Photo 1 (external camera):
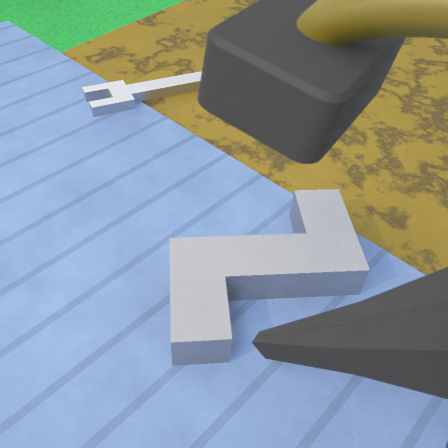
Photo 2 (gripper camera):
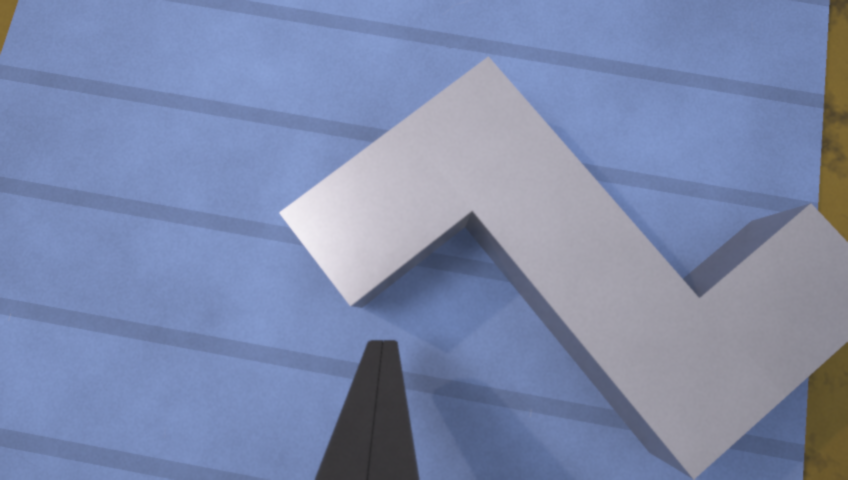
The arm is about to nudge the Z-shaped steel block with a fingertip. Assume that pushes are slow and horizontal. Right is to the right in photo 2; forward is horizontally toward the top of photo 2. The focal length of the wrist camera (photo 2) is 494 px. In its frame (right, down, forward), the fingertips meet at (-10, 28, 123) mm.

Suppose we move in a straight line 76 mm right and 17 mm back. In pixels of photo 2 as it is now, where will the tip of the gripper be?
(695, 425)

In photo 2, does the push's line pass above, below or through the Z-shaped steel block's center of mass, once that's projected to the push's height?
Below it

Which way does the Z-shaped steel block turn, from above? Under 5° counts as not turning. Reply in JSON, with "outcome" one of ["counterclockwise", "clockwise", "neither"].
{"outcome": "counterclockwise"}
